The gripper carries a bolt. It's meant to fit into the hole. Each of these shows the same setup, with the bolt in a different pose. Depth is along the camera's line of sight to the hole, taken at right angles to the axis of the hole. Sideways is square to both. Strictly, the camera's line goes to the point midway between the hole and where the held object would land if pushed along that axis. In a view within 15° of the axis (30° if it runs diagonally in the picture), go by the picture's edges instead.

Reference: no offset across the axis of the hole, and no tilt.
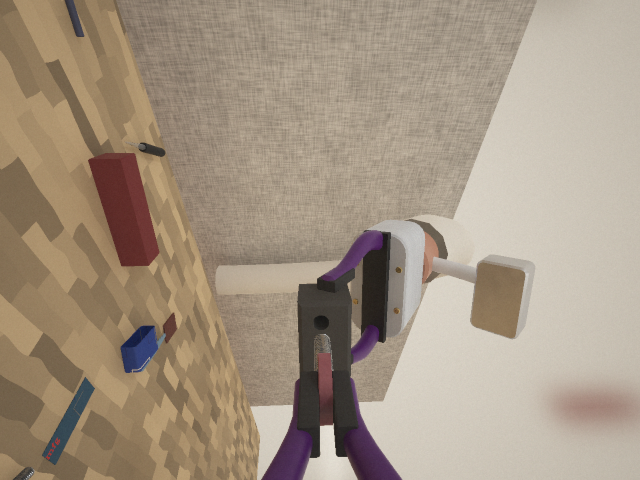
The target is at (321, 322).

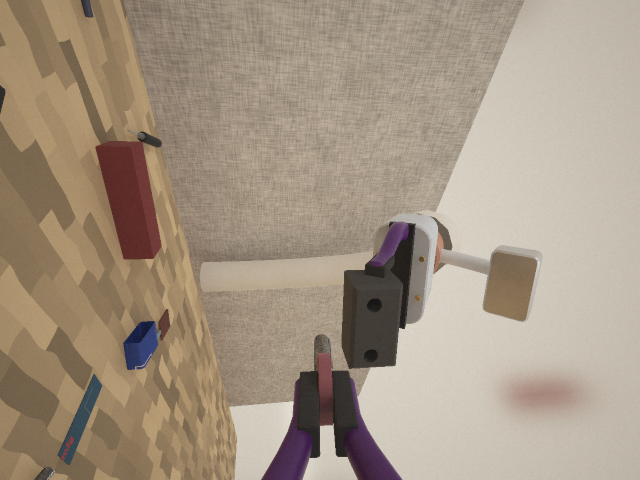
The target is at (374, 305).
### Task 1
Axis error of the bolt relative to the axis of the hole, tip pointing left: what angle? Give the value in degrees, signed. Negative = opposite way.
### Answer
-5
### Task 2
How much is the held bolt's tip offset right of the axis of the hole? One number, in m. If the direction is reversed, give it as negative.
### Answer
-0.0321

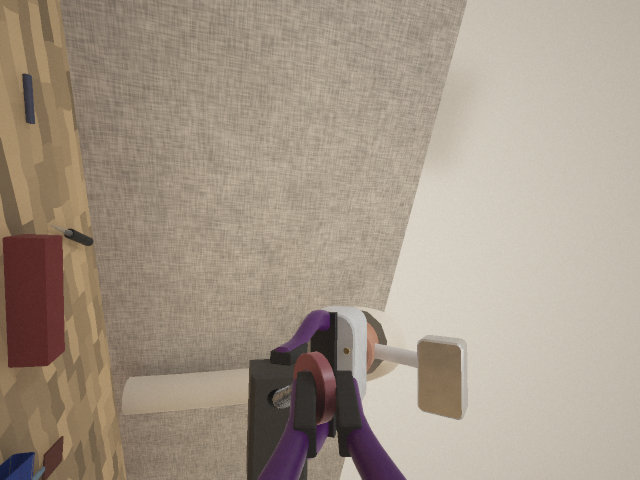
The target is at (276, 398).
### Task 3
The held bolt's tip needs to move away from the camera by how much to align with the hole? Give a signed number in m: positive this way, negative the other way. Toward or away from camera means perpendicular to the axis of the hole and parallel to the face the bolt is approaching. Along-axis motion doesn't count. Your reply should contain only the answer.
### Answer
0.0031
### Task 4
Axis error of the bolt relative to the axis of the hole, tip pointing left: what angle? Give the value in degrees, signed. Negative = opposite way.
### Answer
23
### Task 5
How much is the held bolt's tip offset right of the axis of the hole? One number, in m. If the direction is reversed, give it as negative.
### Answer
0.0017

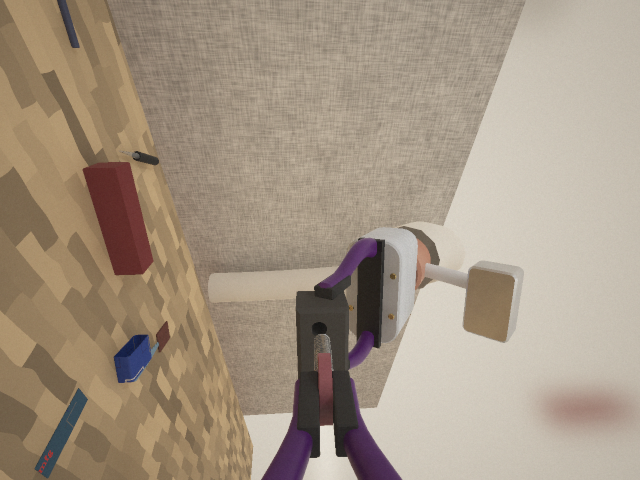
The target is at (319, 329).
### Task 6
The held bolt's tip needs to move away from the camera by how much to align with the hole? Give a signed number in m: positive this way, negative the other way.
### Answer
0.0048
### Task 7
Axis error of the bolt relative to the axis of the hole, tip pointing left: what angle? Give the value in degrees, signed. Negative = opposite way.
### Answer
-2
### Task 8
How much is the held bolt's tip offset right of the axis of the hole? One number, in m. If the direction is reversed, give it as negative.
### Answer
0.0009

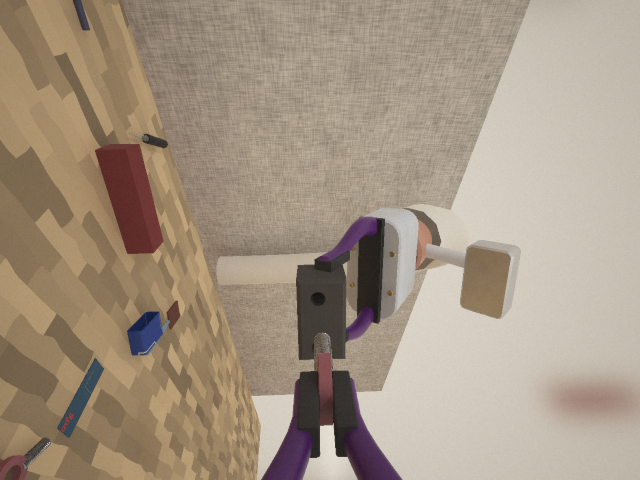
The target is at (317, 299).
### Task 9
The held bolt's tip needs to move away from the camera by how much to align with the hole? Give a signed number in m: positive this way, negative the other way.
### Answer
-0.0048
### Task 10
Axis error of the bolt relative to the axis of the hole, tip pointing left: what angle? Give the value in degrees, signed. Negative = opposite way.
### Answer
0
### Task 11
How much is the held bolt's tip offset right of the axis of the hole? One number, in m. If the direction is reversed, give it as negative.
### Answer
0.0011

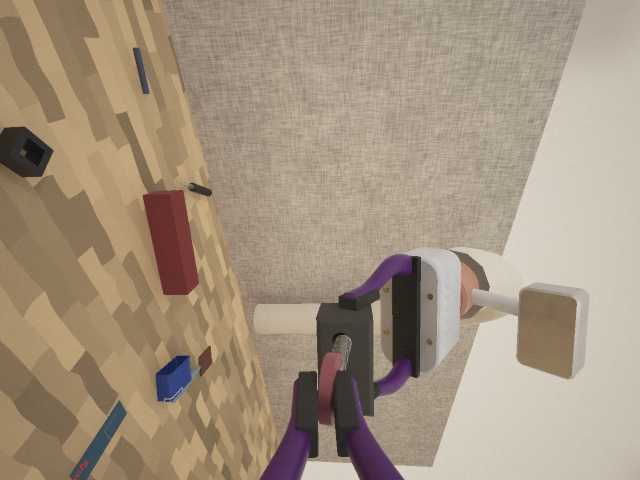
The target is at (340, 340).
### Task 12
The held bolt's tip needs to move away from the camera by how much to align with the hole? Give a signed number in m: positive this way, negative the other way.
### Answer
0.0036
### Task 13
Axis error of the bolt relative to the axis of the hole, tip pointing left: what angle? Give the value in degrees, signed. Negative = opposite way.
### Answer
-6
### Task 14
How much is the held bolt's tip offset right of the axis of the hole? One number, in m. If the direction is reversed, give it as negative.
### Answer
0.0015

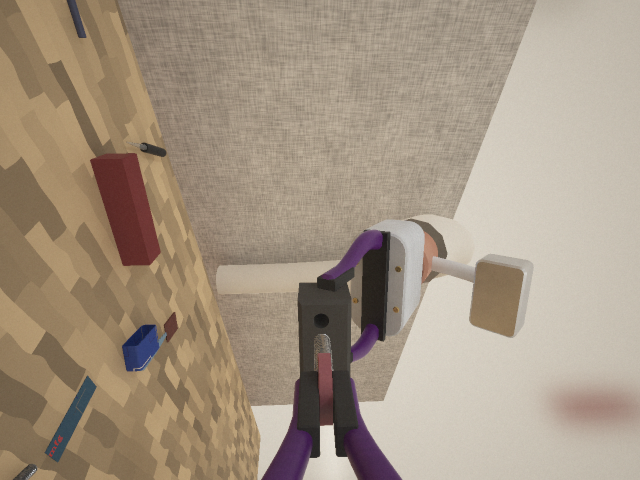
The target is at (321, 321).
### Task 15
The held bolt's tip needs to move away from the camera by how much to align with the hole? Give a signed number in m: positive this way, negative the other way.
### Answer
0.0001
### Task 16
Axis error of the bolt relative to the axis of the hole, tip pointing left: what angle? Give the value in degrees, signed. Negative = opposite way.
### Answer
0
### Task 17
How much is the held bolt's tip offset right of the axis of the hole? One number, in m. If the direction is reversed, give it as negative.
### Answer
0.0000

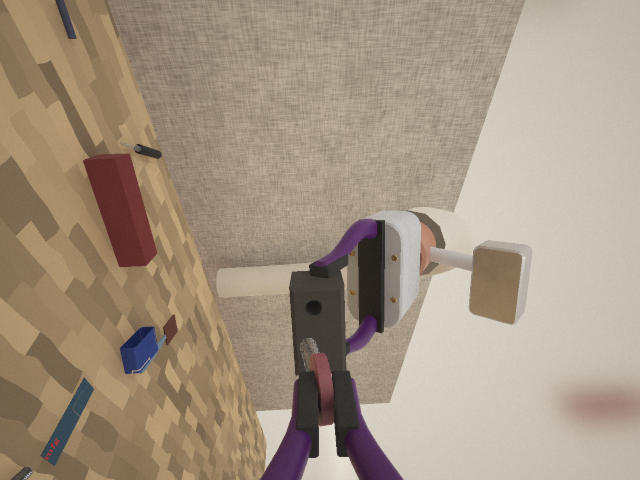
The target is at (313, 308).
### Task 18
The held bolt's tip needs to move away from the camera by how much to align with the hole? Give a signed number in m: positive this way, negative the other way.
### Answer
-0.0108
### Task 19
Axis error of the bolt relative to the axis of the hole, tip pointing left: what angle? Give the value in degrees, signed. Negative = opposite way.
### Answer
9
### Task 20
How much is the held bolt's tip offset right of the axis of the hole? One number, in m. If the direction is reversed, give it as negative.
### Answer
-0.0028
